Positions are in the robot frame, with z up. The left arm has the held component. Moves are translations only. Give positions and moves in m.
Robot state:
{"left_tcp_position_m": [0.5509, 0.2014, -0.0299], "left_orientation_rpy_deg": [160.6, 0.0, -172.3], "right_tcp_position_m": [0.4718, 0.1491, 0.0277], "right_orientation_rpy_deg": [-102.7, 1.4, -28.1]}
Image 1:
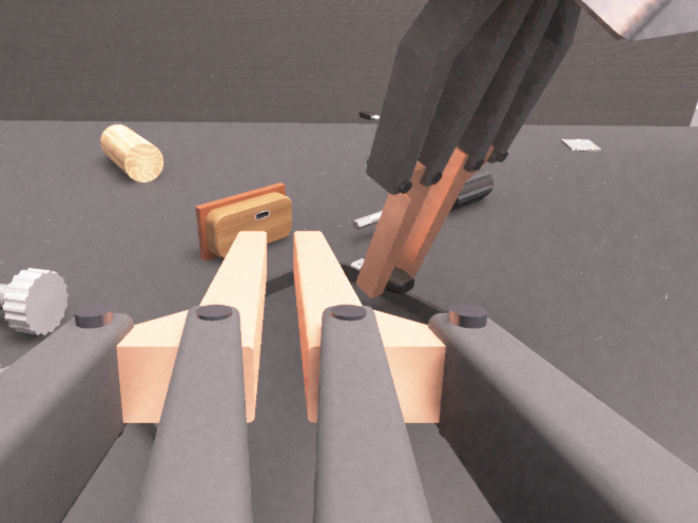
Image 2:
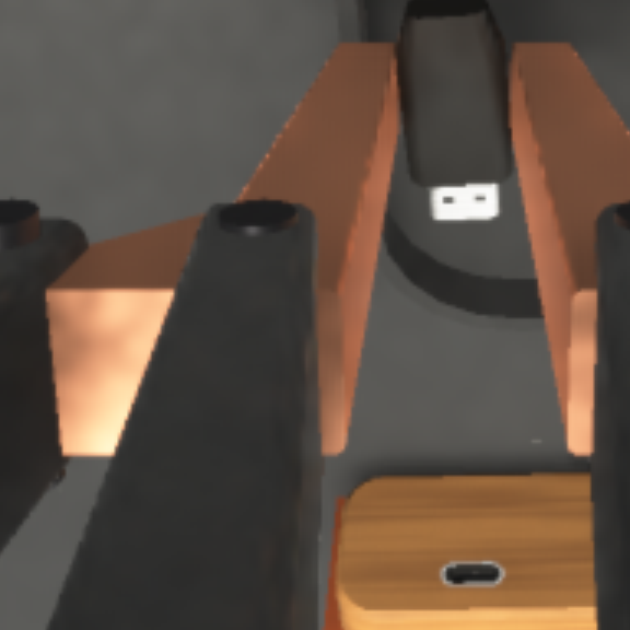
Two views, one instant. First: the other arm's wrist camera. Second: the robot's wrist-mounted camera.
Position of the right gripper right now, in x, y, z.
[0.4718, 0.1491, 0.0277]
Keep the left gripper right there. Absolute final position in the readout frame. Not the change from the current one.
[0.5509, 0.2014, -0.0299]
